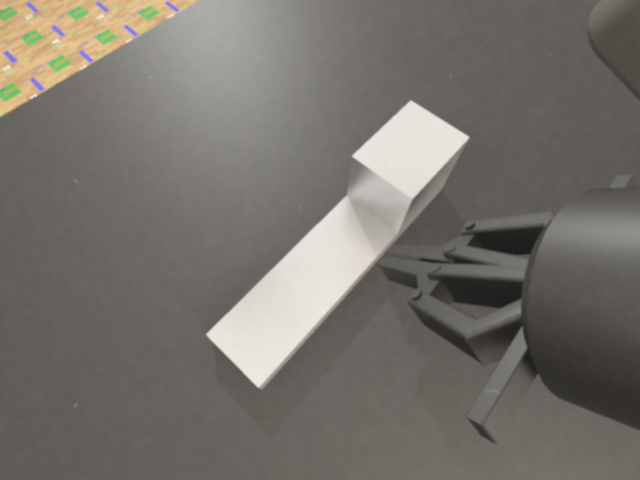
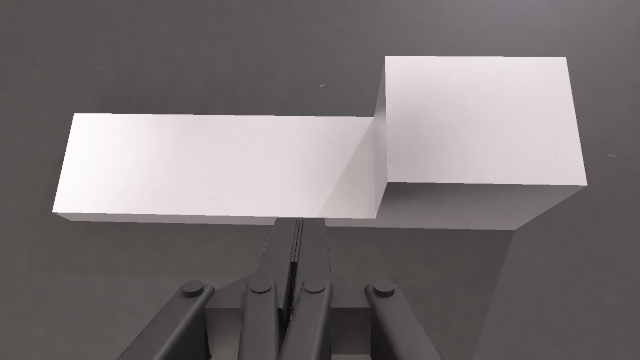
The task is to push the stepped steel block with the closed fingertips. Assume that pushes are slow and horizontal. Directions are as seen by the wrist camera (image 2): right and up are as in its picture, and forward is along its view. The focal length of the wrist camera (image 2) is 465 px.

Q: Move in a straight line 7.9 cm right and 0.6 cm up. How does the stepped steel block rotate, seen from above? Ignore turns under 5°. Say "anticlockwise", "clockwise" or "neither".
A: neither

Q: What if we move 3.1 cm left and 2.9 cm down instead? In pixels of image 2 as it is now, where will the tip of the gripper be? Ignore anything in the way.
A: (200, 331)

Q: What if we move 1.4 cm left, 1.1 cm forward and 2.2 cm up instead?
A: (260, 166)
